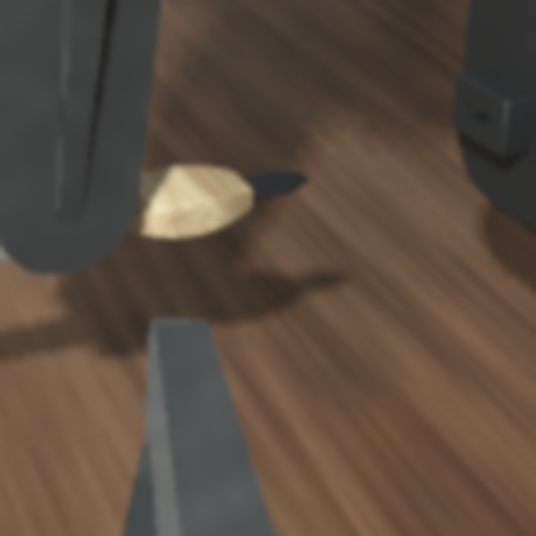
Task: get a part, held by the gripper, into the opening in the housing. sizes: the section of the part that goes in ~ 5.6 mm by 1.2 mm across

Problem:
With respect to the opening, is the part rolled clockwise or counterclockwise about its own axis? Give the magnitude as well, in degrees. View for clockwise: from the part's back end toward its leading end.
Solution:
Unclear from this view: probably between 9.0° clockwise and 27.0° counterclockwise. A closer look or another angle would help.
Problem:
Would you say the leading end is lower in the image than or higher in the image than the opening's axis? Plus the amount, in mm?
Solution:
lower, 4.3 mm
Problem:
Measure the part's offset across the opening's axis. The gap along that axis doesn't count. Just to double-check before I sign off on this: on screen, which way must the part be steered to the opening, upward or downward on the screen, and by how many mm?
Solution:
Upward, 4.3 mm
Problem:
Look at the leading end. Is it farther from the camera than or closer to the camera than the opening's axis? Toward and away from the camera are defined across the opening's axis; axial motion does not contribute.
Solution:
farther
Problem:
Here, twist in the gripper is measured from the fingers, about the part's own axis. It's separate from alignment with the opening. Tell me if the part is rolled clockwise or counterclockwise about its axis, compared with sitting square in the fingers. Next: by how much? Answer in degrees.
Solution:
Unclear from this view: somewhere between 27.0° clockwise and 10.0° counterclockwise. A closer look or another angle would help.
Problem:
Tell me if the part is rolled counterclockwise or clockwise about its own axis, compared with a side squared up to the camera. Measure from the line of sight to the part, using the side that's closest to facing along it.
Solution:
clockwise
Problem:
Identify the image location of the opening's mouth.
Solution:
(477, 115)
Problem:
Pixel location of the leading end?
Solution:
(304, 177)
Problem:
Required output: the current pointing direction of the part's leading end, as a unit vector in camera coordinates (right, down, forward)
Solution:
[0.93, -0.19, 0.30]
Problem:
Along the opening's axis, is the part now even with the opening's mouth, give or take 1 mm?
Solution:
no
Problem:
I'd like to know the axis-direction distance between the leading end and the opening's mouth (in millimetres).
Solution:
25.4 mm
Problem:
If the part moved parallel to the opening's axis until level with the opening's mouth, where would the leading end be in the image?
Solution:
(465, 148)
